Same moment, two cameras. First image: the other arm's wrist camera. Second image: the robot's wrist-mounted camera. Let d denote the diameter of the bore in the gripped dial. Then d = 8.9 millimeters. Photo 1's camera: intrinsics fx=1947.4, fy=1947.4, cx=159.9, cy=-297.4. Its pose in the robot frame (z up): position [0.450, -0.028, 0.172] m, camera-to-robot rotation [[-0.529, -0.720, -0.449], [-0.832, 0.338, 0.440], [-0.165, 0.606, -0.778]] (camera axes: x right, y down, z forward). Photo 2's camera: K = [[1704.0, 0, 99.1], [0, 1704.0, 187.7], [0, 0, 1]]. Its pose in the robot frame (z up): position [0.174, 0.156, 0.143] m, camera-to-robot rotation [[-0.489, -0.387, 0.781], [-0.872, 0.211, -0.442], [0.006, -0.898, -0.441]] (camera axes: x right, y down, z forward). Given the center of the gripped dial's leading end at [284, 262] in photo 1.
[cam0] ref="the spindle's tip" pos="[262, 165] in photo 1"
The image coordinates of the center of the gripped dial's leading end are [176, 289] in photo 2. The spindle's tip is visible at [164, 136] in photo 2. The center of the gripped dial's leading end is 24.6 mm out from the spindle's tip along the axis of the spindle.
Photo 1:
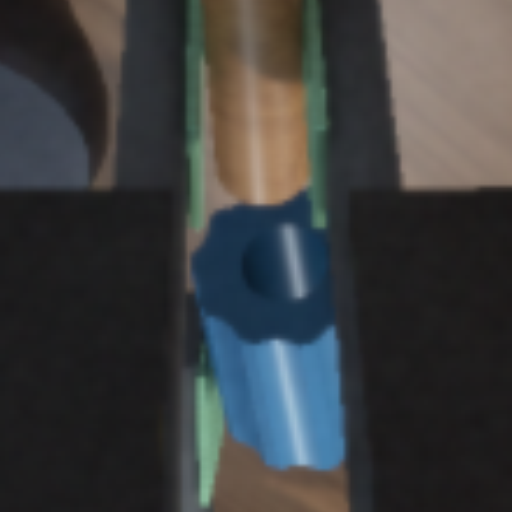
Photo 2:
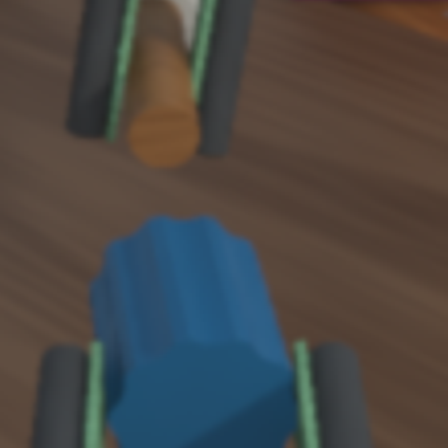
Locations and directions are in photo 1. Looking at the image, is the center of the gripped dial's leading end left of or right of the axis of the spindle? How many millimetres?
1 mm right
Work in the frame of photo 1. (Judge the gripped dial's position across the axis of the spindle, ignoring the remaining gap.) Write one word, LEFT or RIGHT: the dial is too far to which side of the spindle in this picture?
RIGHT
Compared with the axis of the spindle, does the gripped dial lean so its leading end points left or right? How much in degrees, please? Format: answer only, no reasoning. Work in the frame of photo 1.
4° left
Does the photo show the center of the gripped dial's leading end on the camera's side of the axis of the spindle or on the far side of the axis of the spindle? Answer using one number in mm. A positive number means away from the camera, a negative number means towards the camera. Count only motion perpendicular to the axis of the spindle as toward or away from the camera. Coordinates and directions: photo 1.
+6
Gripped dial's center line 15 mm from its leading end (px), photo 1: [298, 344]
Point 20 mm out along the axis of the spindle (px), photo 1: [271, 290]
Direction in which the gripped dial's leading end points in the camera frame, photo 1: [-0.14, -0.76, -0.63]
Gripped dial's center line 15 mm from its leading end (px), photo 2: [194, 367]
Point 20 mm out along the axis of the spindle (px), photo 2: [172, 219]
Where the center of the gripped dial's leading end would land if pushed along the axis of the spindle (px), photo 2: [165, 182]
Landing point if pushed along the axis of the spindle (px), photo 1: [274, 111]
